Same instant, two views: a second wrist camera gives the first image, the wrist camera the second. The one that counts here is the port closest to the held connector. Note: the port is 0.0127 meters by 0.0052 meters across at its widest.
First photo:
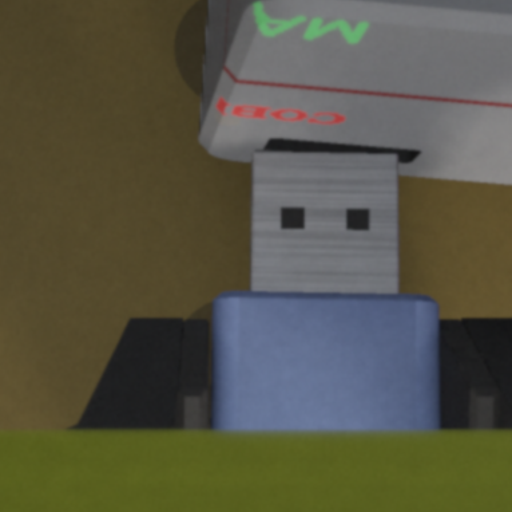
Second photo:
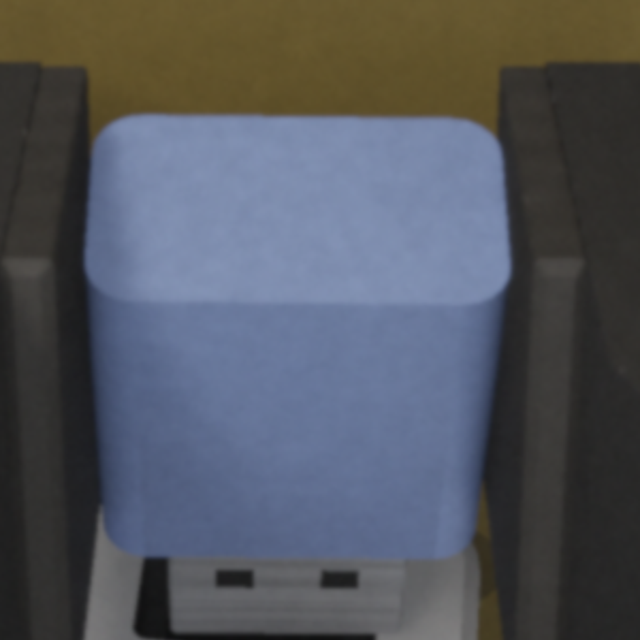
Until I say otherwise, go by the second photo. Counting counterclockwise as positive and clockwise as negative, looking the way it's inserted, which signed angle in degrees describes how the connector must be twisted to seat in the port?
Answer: -6°
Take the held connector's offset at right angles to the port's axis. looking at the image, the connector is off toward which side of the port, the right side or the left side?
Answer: the right side
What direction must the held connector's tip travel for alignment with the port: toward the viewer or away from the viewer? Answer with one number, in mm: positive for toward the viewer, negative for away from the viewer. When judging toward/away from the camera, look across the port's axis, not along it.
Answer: 1
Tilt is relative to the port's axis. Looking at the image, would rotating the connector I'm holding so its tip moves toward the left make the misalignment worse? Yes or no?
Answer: No
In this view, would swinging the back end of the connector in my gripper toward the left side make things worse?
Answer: Yes
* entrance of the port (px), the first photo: (341, 150)
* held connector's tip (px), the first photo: (323, 155)
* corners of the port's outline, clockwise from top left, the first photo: (269, 137), (423, 150), (410, 163), (261, 151)
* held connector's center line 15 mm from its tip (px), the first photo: (323, 336)
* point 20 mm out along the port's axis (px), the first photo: (329, 393)
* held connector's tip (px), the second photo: (285, 597)
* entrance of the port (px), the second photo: (257, 607)
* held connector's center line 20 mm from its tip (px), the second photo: (292, 378)
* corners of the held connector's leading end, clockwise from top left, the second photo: (173, 558), (397, 560), (400, 636), (170, 634)
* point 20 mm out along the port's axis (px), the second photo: (280, 393)
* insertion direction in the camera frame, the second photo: [-0.07, 0.67, 0.74]
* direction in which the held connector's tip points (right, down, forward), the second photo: [-0.02, 0.68, 0.73]
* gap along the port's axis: 0 mm
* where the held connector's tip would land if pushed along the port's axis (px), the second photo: (284, 601)
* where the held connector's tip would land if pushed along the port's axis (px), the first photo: (323, 150)
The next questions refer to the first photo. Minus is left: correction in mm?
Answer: 1 mm
